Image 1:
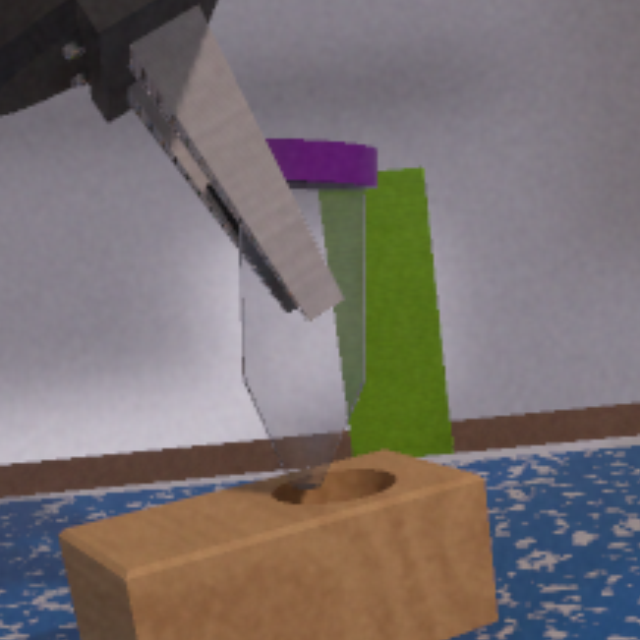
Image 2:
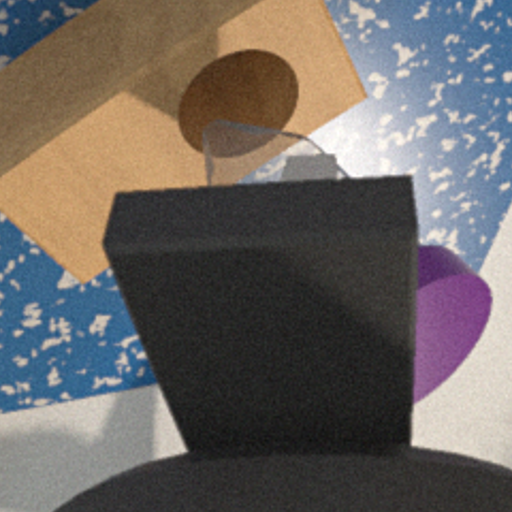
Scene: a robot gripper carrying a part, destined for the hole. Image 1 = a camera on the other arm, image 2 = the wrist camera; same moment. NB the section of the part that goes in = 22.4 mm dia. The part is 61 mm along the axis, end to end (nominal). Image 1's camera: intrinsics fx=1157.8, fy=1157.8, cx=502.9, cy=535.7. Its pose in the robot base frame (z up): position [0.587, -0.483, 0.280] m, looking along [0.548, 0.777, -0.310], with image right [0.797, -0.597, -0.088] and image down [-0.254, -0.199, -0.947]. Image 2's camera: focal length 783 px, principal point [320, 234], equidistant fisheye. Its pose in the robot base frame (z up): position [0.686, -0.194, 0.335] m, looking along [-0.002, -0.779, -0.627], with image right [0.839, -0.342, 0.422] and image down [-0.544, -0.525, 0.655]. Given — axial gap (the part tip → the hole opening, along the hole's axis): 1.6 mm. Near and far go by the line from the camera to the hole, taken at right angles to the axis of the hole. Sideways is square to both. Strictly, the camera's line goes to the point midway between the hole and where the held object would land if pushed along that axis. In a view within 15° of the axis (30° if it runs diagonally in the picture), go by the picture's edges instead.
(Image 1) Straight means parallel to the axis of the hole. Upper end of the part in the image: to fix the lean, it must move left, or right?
left

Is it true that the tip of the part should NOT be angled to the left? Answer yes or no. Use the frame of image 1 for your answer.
yes

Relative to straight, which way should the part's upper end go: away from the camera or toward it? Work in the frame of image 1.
Its upper end should go toward the camera.

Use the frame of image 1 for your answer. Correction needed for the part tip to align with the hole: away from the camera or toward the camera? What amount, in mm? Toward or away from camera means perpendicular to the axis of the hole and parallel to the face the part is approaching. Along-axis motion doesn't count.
away, 3.7 mm

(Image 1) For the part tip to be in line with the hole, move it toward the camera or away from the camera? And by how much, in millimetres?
away, 3.7 mm
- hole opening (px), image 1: [334, 486]
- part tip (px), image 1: [306, 486]
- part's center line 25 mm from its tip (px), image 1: [304, 353]
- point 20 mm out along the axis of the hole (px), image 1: [320, 383]
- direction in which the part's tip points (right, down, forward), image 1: [-0.02, 0.97, 0.23]
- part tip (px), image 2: [215, 132]
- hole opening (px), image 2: [239, 105]
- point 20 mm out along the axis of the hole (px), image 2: [281, 169]
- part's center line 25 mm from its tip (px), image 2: [283, 206]
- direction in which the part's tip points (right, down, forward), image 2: [-0.54, -0.57, 0.62]
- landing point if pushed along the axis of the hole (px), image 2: [212, 127]
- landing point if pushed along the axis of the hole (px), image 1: [307, 494]

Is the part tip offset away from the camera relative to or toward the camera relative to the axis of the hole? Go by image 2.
away

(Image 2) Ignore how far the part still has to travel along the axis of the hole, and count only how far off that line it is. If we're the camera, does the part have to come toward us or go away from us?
toward us
